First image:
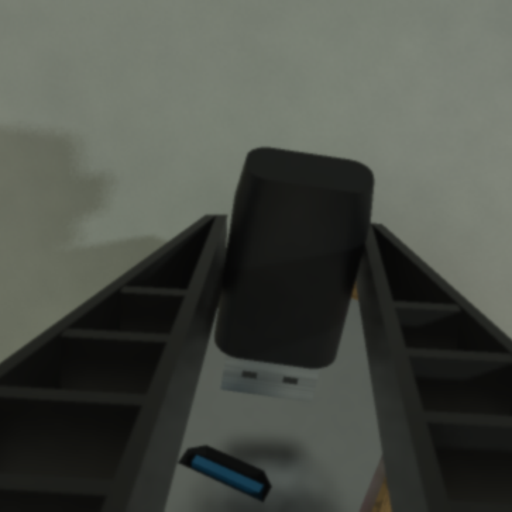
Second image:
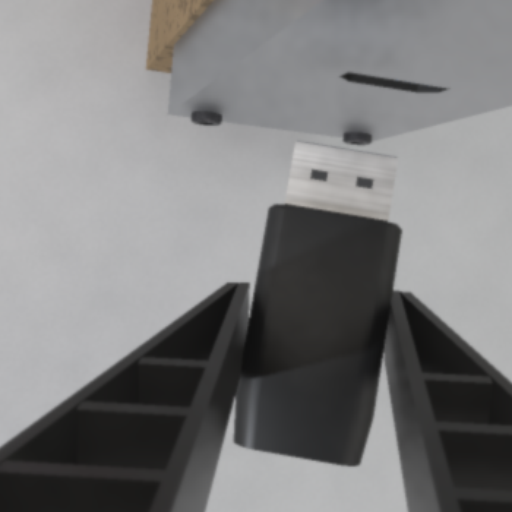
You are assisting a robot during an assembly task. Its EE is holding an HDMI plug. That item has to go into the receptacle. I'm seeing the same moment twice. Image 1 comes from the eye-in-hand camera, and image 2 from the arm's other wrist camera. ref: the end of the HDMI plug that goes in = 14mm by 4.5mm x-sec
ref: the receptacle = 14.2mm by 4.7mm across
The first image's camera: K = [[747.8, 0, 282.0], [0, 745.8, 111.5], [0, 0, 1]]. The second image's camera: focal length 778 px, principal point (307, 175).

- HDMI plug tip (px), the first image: (266, 385)
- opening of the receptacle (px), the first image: (227, 469)
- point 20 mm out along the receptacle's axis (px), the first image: (230, 369)
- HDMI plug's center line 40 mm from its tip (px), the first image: (309, 170)
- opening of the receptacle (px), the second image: (391, 84)
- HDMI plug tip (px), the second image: (346, 150)
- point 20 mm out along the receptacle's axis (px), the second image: (382, 242)
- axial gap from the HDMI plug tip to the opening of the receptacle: 0.008 m
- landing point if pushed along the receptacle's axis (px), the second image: (350, 96)
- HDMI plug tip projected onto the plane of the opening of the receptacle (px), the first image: (264, 420)
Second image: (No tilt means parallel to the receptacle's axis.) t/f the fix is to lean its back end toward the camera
false
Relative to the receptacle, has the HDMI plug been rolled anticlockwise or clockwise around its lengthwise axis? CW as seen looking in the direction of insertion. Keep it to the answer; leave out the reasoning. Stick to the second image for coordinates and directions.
anticlockwise
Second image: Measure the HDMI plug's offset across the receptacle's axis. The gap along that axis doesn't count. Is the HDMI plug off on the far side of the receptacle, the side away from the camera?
Yes
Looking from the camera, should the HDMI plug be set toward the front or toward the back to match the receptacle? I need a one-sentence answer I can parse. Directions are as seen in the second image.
It should be set toward the front.
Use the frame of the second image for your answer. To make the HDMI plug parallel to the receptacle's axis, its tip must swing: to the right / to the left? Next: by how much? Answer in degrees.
left, 5 degrees
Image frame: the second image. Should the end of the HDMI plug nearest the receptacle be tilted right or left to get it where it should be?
left
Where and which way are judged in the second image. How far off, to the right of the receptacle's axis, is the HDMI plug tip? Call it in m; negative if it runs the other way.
-0.005
